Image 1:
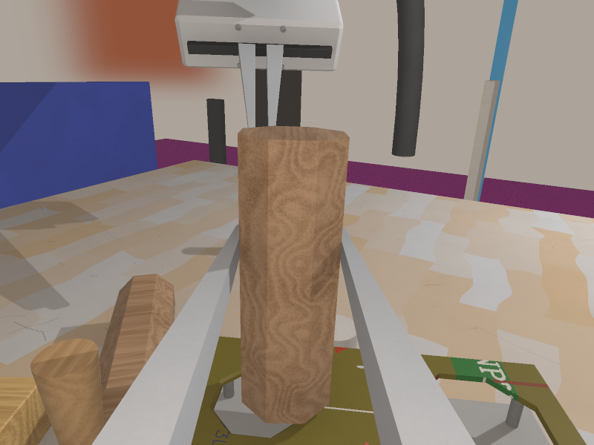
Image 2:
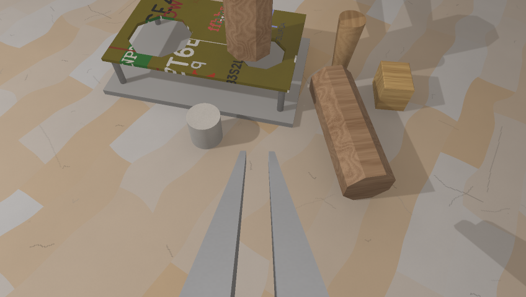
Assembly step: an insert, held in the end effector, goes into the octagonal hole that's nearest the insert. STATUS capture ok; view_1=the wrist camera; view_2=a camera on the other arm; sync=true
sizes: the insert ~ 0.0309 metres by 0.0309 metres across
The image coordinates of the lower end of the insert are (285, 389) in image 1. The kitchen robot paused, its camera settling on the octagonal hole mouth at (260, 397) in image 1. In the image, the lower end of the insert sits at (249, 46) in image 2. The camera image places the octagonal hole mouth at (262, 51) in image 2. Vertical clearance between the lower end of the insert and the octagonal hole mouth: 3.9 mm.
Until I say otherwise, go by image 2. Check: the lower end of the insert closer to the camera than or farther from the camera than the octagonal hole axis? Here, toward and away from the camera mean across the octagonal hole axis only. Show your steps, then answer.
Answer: Image 2: tip at (249, 46), octagonal hole at (262, 51)
Image 1: tip at (285, 389), octagonal hole at (260, 397)
Let g be the gap along the axis, d the offset away from image 2's camera, and s the offset to the right in image 2
s ≈ -9.3 mm
In image 2 it looks 3.5 mm out along the axis: 0.76 g + 0.66 d + 0.02 s = 3.5
In image 1 it looks 2.2 mm out along the axis: 0.72 g - 0.69 d - 0.01 s = 2.2
Solving: g = 3.9 mm, d = 1.1 mm
Final answer: farther
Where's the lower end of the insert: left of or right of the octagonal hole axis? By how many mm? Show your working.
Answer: Tip at (249, 46), octagonal hole at (262, 51)
Gap along the axis ≈ 3.9 mm
Pushed straight in, it lands at (249, 50)
Its miss has a component of 12.6 px left
Scale that way ≈ 1.34 px/mm
Offset = 12.6 / 1.34 = 9.4 mm
Final answer: left, 9.4 mm
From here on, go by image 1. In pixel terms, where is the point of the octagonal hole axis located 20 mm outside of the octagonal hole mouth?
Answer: (259, 353)
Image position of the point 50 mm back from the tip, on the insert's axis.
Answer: (289, 267)
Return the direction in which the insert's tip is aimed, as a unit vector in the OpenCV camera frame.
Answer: [-0.03, 0.94, 0.34]
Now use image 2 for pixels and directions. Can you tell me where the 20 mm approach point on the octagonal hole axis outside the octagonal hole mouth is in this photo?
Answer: (262, 29)
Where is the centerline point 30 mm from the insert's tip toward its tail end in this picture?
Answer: (248, 10)
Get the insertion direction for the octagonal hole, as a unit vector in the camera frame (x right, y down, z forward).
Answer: [-0.03, 0.55, 0.83]
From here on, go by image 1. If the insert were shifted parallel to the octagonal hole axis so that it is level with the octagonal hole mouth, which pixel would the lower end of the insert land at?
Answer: (285, 398)
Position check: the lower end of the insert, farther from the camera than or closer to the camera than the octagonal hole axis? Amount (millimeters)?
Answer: closer, 0.6 mm
